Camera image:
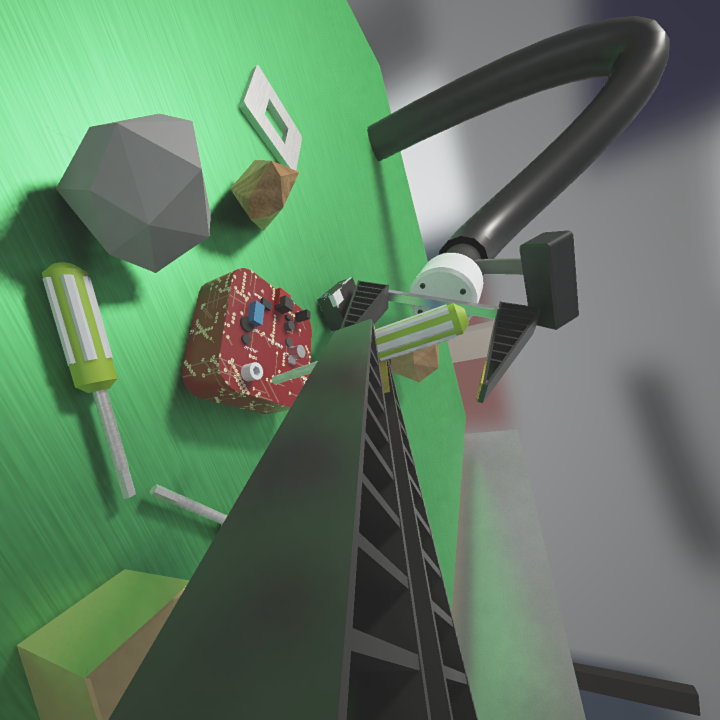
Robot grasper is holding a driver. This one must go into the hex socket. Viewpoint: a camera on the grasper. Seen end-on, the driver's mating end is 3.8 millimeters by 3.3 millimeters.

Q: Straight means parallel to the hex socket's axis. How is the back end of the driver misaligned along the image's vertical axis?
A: Tilted up

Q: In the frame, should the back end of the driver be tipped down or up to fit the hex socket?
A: down

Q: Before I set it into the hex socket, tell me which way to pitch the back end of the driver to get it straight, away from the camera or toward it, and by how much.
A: Toward the camera by 6°

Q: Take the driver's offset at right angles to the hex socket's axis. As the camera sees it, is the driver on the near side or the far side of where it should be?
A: the near side

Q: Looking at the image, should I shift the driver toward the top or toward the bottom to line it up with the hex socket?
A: Shift it toward the top of the image.

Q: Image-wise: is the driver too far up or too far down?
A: Too far down

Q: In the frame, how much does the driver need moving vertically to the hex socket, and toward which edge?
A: 5.8 mm, toward the top edge
